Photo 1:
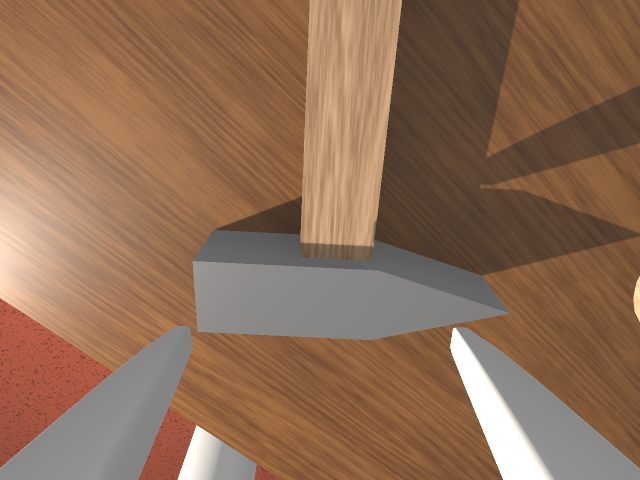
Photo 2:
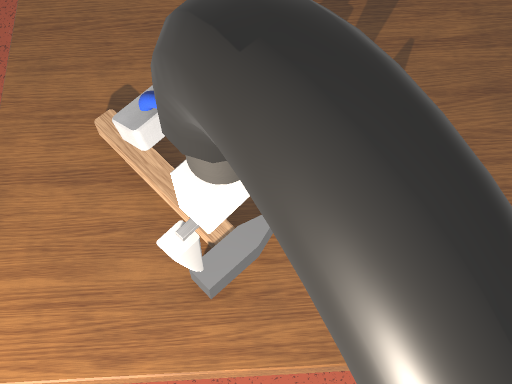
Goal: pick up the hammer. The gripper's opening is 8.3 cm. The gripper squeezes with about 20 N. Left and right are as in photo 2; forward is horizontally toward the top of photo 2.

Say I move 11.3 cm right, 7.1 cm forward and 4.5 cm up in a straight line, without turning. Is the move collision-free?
Yes.
